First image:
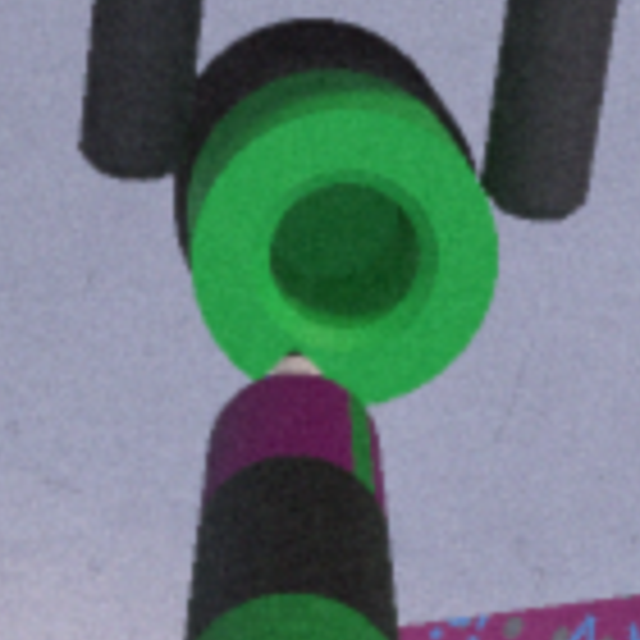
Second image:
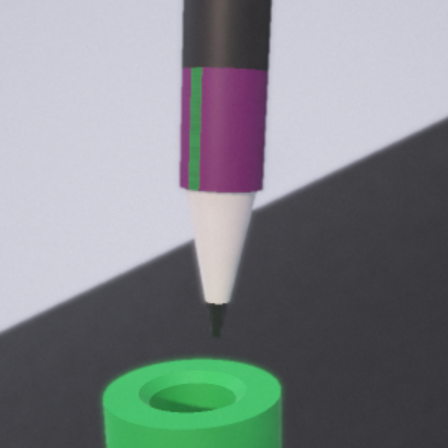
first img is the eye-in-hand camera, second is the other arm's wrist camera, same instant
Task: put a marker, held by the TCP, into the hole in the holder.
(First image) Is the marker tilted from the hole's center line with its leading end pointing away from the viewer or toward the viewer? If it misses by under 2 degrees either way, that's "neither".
neither
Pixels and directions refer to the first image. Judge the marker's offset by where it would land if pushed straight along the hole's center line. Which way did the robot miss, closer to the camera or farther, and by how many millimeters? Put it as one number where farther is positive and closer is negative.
+5.9 mm
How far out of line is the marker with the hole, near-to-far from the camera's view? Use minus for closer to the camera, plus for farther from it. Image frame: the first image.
+5.9 mm
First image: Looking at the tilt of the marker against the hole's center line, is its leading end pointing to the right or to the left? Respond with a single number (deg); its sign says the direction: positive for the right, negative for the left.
4
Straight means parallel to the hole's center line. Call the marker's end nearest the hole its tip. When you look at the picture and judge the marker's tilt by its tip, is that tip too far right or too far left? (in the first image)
The tip is too far right.
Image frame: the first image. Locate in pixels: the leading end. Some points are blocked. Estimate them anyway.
(295, 356)
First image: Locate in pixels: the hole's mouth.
(346, 261)
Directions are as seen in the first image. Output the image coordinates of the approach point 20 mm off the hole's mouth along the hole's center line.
(365, 319)
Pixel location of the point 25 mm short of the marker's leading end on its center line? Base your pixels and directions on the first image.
(294, 445)
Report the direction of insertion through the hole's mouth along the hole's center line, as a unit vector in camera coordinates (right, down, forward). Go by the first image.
[-0.10, -0.21, 0.97]
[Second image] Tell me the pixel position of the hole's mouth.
(192, 390)
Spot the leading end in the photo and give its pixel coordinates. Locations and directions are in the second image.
(216, 336)
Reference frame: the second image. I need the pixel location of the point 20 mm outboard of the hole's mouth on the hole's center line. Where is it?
(187, 278)
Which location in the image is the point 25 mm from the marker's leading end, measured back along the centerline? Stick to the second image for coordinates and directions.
(220, 200)
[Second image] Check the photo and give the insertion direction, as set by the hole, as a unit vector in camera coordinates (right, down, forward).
[0.03, 0.97, 0.24]
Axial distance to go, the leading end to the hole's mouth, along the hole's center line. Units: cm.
0.70 cm
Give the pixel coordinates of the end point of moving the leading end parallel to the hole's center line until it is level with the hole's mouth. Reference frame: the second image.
(217, 372)
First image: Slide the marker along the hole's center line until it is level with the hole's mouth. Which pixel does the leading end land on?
(290, 334)
